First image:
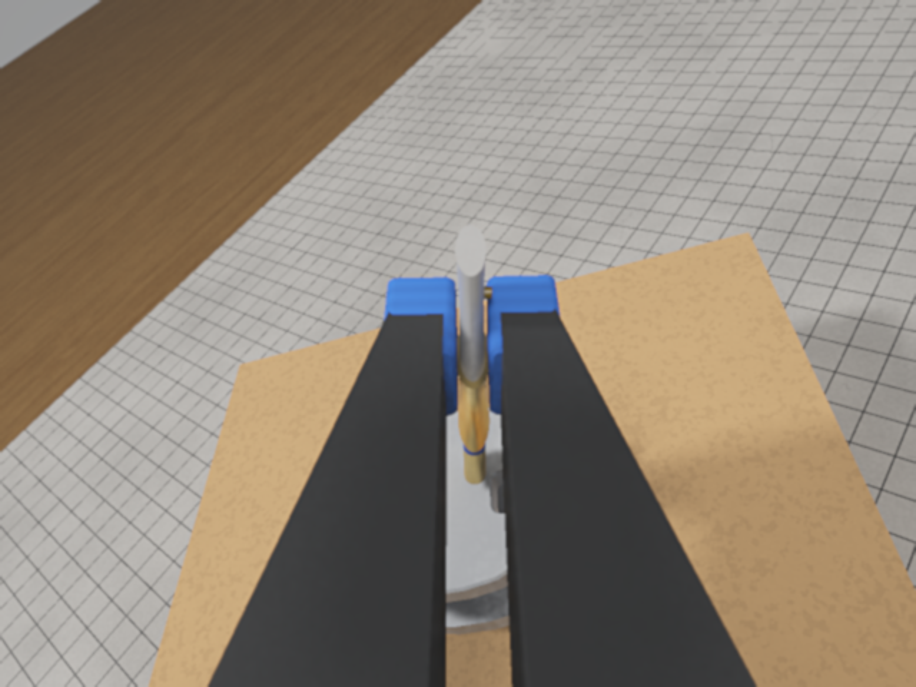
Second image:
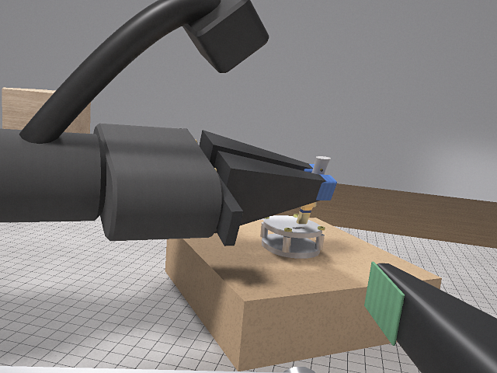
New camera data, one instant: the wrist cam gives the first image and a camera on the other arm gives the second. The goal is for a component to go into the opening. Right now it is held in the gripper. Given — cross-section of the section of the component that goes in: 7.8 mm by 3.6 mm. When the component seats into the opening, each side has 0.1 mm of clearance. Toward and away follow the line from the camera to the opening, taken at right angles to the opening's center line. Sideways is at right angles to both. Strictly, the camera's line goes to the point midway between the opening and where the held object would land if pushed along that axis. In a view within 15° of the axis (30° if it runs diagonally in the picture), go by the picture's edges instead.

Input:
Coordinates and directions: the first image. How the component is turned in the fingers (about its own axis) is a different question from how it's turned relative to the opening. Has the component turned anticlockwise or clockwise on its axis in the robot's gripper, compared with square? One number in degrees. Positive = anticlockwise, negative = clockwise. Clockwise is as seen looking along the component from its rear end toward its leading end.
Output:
0.0

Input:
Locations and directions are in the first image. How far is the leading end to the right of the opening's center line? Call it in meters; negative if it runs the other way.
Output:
-0.0018

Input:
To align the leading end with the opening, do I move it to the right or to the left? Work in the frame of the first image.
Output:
Right

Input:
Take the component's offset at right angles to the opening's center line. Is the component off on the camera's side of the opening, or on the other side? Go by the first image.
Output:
the other side

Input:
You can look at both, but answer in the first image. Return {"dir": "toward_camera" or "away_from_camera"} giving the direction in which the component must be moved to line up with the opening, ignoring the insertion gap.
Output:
{"dir": "toward_camera"}

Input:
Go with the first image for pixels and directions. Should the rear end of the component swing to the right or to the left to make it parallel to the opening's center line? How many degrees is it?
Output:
Left, 16.8°
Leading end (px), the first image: [474, 466]
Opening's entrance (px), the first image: [502, 491]
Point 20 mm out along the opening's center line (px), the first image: [462, 423]
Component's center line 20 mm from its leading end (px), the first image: [473, 389]
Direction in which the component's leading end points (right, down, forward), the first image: [0.03, 0.70, 0.71]
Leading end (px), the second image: [301, 222]
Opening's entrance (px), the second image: [298, 228]
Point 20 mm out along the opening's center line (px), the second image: [301, 197]
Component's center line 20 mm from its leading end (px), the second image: [310, 195]
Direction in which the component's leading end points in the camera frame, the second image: [-0.22, 0.87, 0.45]
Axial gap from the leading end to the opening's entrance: 0.0022 m
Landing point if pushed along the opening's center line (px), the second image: [301, 225]
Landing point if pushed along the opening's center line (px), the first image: [478, 472]

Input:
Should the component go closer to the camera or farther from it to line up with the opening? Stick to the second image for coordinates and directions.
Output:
Closer

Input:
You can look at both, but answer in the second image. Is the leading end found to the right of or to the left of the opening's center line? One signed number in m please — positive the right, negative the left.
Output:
0.0016
